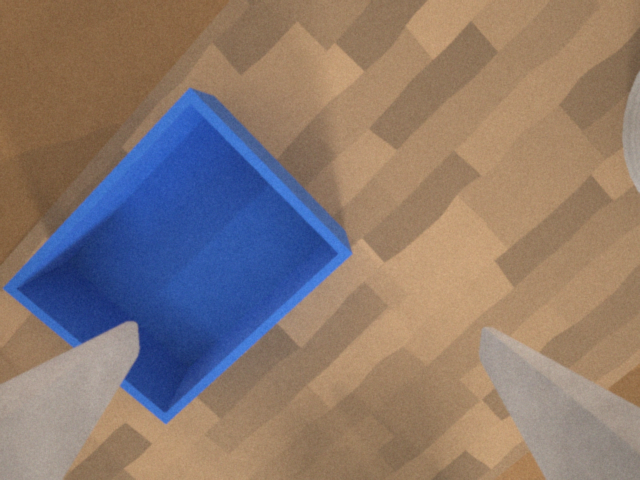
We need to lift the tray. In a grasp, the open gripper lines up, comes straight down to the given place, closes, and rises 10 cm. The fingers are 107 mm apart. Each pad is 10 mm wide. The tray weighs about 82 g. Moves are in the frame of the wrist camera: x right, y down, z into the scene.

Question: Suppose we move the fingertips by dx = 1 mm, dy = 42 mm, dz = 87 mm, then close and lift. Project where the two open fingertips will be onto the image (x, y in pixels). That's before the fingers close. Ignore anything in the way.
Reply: (209, 383) and (421, 386)

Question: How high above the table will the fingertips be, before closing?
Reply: 14 mm

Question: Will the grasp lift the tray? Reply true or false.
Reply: false
